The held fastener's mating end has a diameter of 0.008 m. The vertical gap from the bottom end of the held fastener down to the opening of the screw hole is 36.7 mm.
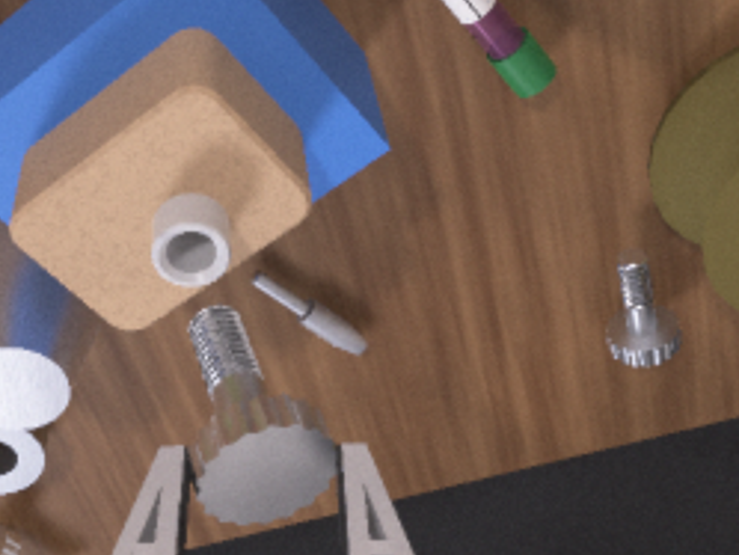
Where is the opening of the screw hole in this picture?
(191, 256)

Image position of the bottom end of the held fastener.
(213, 323)

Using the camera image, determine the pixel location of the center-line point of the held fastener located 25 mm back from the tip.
(259, 449)

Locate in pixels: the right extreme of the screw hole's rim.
(217, 256)

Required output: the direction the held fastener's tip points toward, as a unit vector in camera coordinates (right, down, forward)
[-0.28, -0.63, 0.72]

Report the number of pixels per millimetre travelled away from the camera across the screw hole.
4.6

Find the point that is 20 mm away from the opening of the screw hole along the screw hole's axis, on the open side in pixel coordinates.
(192, 328)

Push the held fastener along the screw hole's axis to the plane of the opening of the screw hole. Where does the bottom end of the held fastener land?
(209, 187)

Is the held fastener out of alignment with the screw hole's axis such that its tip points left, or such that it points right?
Left

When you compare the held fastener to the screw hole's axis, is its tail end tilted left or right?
Right

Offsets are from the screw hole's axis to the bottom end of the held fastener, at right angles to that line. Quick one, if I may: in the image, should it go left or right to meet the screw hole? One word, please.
left

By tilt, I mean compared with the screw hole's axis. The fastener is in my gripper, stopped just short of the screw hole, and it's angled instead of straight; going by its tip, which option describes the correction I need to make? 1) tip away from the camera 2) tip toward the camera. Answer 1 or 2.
1

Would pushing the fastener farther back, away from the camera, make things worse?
No

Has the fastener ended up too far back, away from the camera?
No
